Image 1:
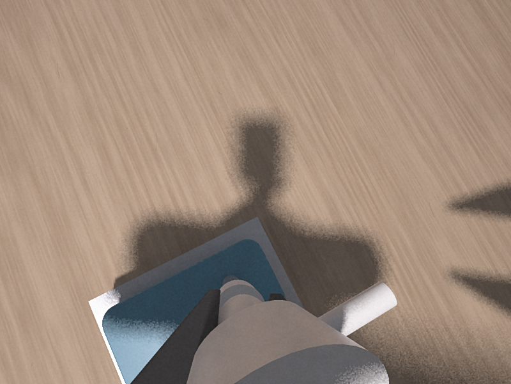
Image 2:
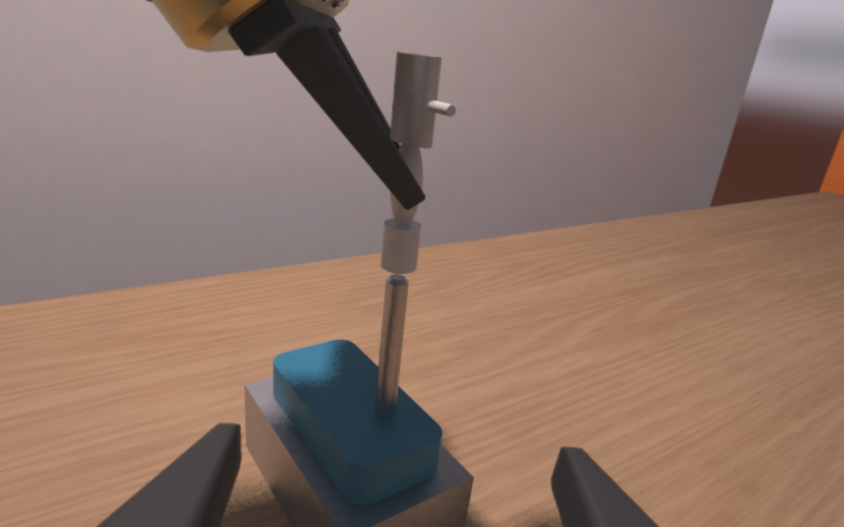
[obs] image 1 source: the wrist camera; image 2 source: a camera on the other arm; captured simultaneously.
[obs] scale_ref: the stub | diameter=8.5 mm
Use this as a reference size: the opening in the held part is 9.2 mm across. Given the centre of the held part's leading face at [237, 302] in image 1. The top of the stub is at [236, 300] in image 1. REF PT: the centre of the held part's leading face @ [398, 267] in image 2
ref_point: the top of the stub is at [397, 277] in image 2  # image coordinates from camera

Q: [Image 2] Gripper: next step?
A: It's lined up and straight, so slide it straight on.

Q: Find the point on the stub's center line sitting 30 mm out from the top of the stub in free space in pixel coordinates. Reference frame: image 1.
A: [242, 319]

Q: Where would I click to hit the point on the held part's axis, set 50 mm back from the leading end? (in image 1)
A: [253, 351]

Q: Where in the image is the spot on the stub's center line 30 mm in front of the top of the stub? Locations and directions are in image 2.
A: [405, 197]

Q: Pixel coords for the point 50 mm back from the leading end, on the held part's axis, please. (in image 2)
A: [411, 126]

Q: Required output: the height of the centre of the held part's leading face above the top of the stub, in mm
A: 4.0 mm

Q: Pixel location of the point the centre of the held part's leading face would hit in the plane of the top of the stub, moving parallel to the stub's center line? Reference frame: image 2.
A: [397, 277]

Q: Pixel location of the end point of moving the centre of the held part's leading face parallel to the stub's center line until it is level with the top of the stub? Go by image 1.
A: [236, 300]

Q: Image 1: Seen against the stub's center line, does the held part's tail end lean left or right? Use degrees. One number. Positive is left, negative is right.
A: 0
